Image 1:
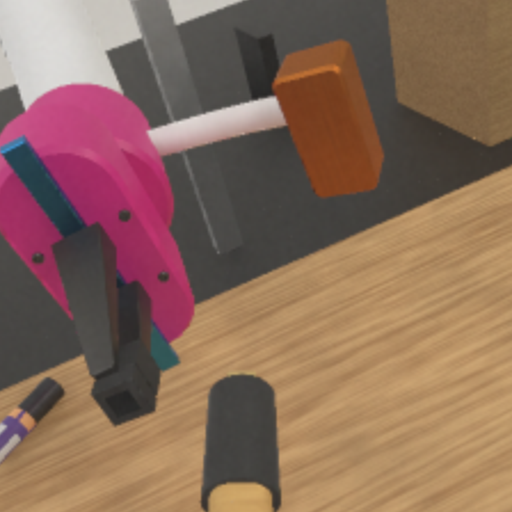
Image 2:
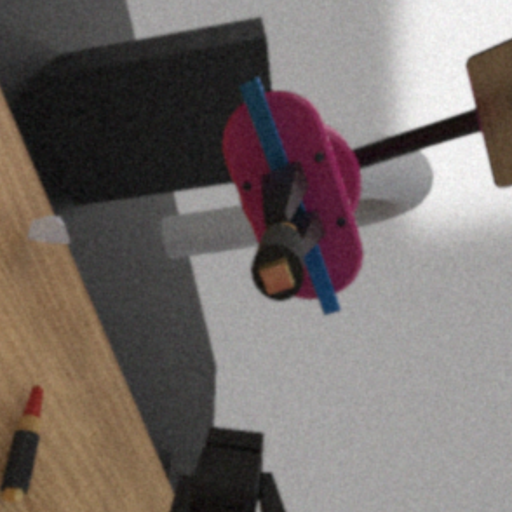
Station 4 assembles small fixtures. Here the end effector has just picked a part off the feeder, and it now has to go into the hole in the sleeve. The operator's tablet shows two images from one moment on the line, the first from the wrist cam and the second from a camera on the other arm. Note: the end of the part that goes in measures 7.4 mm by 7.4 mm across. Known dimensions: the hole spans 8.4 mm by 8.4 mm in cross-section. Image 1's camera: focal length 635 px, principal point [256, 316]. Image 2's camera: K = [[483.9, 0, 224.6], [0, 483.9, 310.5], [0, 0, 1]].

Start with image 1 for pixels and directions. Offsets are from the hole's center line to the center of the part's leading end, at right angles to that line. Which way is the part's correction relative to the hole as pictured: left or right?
Left

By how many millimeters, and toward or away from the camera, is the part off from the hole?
29 mm toward the camera.

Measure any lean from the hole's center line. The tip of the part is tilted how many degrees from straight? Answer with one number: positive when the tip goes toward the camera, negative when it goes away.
+3°

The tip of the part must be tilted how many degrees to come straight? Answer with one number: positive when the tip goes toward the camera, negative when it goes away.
-3°

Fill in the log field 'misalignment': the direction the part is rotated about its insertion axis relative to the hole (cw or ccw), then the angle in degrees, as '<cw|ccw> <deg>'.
cw 23

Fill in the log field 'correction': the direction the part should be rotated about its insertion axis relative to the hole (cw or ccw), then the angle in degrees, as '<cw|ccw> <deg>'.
ccw 23

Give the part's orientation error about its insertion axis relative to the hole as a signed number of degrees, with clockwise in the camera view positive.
23°
